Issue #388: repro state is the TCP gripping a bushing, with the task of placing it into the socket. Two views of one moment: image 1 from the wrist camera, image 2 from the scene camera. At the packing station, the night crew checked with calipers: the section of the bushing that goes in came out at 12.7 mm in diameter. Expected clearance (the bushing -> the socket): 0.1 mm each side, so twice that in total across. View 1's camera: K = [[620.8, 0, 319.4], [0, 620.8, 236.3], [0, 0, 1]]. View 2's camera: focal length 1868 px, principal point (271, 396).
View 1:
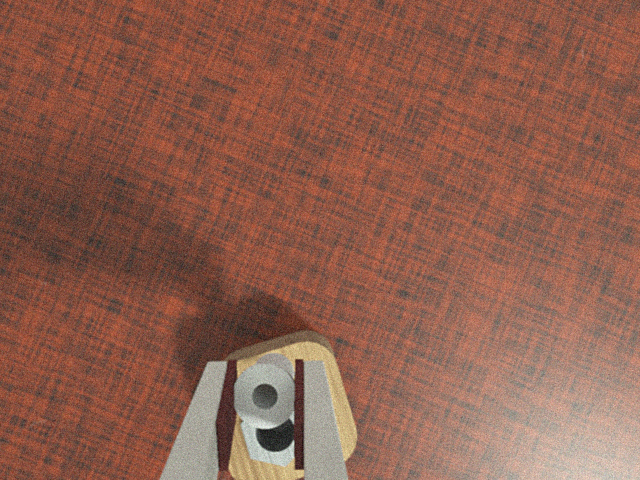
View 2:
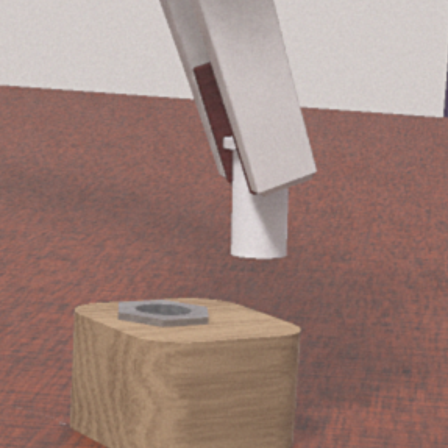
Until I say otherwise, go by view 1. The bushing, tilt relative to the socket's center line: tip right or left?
right
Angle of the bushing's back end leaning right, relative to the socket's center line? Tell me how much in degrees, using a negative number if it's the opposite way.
-3
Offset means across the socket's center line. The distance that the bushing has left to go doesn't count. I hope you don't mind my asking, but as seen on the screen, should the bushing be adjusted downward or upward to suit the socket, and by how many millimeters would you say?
Downward, 22 mm
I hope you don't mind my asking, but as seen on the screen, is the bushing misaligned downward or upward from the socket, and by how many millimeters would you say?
Upward, 22 mm
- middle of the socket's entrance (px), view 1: (275, 432)
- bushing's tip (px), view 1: (273, 373)
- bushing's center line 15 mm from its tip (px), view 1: (268, 385)
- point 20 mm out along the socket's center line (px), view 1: (272, 452)
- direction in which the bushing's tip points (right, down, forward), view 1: [0.01, -0.01, 1.00]
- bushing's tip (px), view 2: (258, 254)
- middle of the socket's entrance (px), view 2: (163, 309)
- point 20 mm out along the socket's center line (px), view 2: (167, 222)
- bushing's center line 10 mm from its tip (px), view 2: (259, 211)
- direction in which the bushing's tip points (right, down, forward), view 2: [-0.03, 0.98, 0.20]
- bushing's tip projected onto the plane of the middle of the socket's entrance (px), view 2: (255, 310)
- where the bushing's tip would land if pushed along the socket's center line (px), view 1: (275, 365)
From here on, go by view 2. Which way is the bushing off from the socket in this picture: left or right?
right
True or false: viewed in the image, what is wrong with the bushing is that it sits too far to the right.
True
